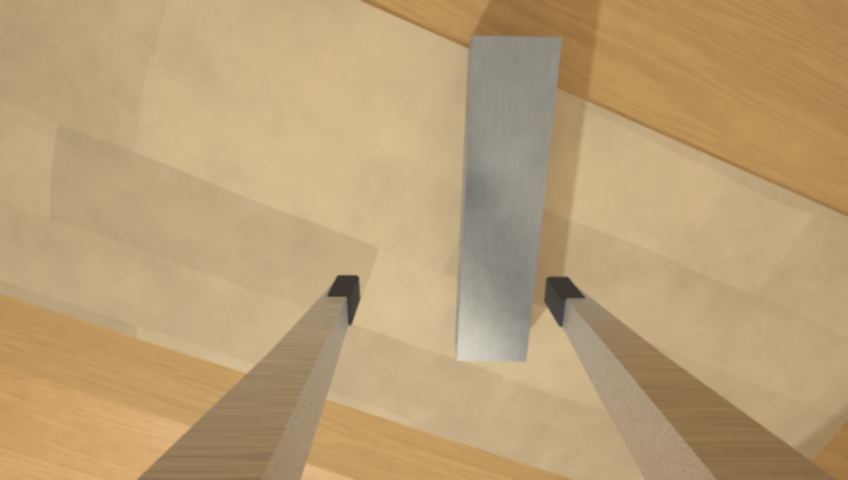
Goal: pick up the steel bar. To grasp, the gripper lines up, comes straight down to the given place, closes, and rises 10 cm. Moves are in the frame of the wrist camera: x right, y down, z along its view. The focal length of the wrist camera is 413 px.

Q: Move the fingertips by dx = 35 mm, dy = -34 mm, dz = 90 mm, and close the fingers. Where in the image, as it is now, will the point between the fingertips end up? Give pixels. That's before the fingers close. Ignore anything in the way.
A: [502, 211]

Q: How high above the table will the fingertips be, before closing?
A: 13 mm

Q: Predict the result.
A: It's held firmly, and lifts cleanly.
